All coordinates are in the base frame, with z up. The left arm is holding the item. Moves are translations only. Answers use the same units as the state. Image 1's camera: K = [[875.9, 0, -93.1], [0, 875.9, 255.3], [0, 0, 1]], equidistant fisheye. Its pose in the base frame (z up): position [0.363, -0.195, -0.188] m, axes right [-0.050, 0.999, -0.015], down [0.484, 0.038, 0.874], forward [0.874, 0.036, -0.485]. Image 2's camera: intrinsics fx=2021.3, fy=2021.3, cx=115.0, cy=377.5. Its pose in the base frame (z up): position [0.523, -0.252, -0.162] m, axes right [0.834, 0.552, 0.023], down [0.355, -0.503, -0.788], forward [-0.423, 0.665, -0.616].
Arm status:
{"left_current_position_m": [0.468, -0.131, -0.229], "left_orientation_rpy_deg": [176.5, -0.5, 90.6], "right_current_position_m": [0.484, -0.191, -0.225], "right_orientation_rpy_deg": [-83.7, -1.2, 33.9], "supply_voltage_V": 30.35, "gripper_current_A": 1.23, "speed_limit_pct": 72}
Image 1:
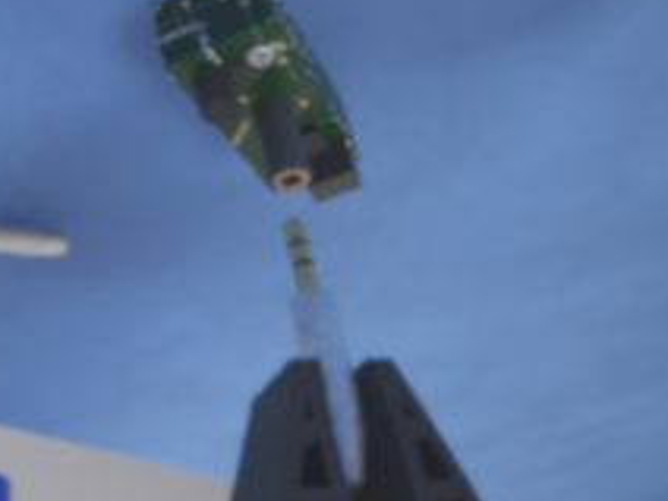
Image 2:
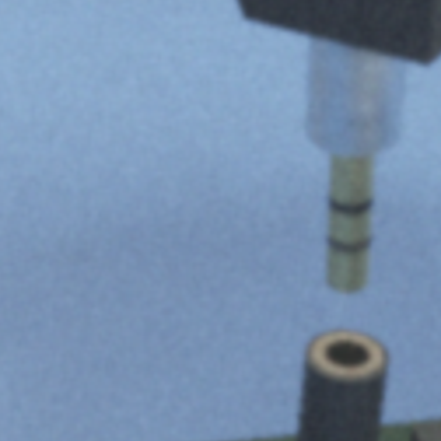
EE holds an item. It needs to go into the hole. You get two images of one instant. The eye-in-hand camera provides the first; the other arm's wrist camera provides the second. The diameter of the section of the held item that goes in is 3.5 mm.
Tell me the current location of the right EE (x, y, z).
[0.484, -0.191, -0.225]
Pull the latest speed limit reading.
72%
